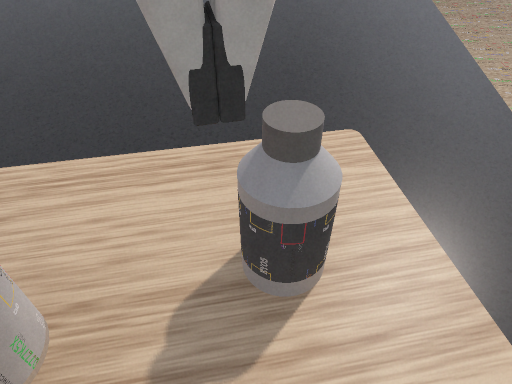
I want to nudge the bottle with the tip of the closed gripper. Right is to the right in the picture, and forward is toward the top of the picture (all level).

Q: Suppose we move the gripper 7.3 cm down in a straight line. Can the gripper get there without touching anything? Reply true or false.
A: true
